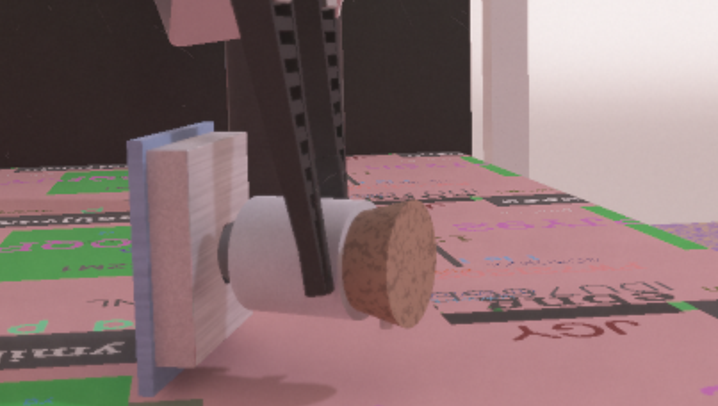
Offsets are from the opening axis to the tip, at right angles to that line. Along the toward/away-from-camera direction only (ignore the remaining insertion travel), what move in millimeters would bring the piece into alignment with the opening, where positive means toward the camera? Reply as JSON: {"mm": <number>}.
{"mm": -13.9}
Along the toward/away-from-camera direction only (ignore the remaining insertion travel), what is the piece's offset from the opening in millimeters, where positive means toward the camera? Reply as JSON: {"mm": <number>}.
{"mm": 13.9}
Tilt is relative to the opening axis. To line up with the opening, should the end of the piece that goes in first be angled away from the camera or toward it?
toward
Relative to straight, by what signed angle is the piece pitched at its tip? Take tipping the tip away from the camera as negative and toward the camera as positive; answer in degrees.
-16°
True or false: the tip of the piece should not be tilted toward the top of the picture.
True
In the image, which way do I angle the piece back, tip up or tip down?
Tip down
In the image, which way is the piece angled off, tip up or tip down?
Tip up
